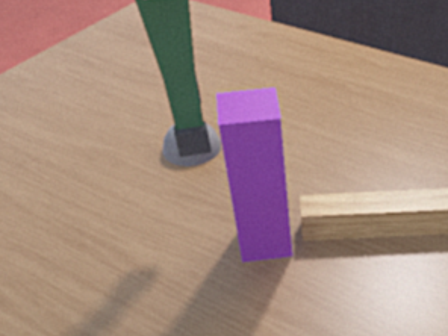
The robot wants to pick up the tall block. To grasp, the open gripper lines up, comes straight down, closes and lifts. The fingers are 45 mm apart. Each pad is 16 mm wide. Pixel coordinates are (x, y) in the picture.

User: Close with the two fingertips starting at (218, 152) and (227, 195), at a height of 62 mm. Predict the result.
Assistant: It's held firmly, and lifts cleanly.
